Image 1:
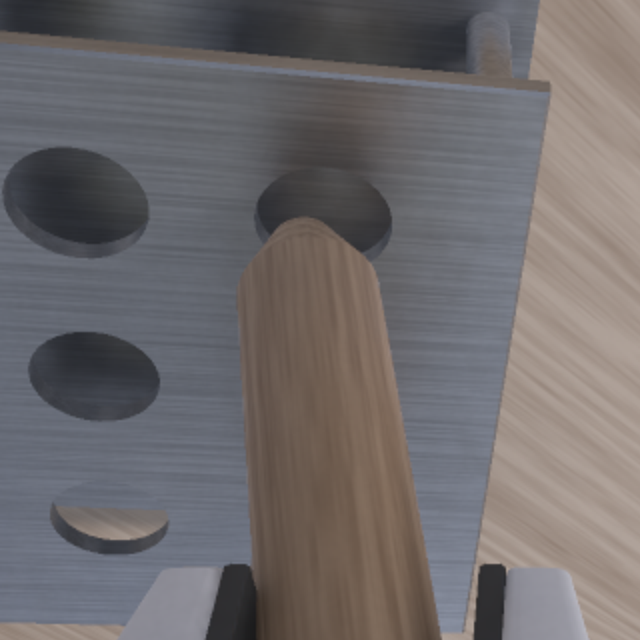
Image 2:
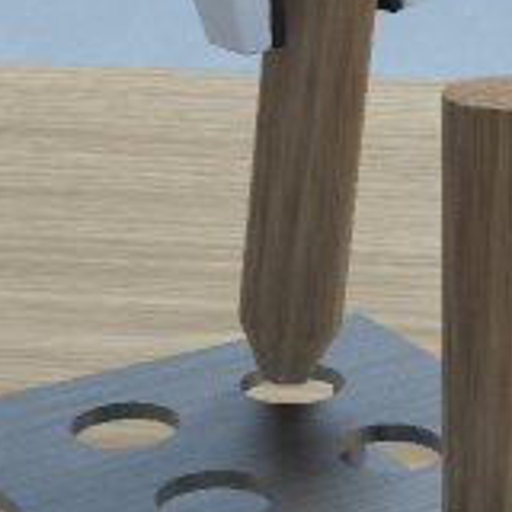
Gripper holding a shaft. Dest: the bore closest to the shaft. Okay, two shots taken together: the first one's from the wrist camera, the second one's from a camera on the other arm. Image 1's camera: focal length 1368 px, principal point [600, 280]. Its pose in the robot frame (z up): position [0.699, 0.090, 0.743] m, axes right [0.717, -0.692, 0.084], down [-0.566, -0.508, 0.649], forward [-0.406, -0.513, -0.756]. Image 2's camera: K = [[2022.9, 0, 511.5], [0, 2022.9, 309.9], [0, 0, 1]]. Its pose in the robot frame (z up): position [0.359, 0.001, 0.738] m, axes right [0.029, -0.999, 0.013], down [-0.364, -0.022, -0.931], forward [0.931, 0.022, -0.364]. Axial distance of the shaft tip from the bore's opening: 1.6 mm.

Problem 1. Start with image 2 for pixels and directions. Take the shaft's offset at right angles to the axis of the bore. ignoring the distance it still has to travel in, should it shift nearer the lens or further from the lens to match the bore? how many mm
further from the lens, 2 mm
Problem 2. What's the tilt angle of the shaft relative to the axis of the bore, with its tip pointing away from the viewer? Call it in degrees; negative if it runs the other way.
-5
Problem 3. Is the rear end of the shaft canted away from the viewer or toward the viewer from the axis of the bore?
away
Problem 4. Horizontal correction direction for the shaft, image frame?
right
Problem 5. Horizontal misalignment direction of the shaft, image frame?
left
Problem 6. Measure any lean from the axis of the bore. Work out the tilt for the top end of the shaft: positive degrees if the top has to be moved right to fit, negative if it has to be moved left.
-7°
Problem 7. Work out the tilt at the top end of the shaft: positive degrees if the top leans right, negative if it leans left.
+7°
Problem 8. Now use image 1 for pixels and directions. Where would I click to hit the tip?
[302, 241]
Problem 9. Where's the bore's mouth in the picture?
[323, 222]
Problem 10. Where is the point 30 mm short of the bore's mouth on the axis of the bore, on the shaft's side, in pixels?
[301, 423]
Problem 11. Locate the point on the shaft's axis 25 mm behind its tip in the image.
[321, 403]
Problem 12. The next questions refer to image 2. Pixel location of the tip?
[284, 378]
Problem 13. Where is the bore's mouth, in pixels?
[292, 382]
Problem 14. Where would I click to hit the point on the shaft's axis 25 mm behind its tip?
[301, 205]
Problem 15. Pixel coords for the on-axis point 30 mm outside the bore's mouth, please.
[287, 179]
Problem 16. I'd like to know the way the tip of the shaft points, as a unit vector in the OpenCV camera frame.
[-0.12, 0.96, 0.27]
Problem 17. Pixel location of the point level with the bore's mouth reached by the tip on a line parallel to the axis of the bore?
[284, 389]
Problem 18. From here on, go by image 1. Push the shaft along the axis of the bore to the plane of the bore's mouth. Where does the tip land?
[303, 231]
